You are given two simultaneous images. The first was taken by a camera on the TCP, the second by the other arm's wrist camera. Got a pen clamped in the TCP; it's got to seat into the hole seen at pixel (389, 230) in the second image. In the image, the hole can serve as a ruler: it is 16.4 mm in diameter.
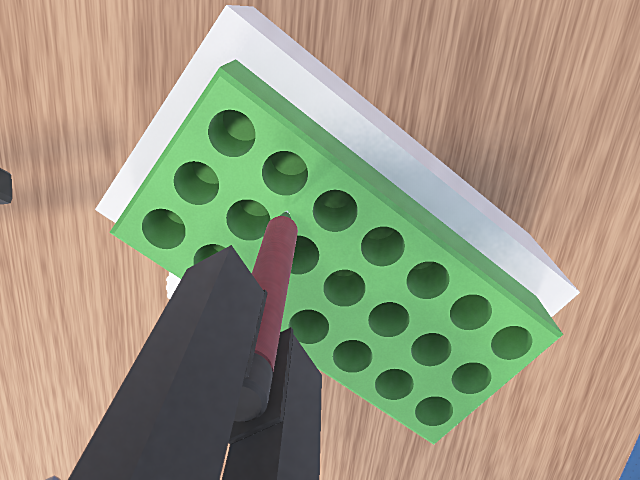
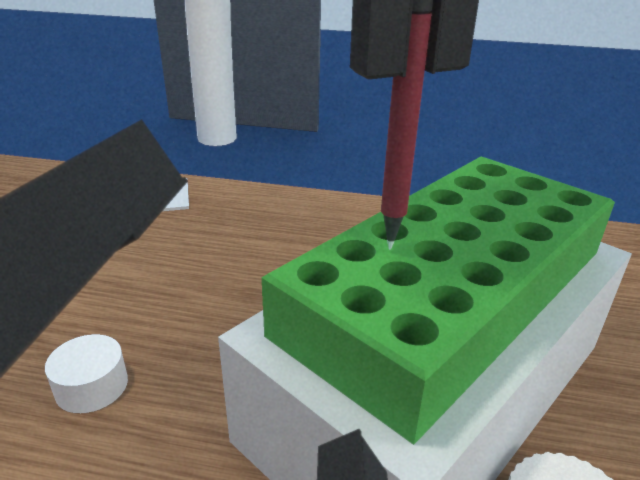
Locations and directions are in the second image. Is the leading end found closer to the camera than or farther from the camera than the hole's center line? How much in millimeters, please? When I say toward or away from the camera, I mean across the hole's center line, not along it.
17.4 mm closer
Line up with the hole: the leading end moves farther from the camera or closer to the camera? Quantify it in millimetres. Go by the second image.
17.4 mm farther
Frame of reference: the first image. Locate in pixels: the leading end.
(286, 211)
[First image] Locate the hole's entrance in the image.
(335, 211)
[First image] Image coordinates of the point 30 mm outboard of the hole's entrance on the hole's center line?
(334, 245)
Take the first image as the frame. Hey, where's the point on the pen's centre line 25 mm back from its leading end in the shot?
(279, 239)
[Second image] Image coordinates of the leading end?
(389, 248)
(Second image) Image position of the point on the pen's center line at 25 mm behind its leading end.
(395, 194)
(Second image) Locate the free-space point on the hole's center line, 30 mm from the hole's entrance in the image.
(396, 167)
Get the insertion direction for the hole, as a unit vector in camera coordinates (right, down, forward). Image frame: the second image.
[-0.02, 0.84, 0.54]
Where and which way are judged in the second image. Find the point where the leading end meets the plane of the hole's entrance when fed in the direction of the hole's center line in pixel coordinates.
(389, 252)
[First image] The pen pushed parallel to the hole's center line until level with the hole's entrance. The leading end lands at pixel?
(287, 210)
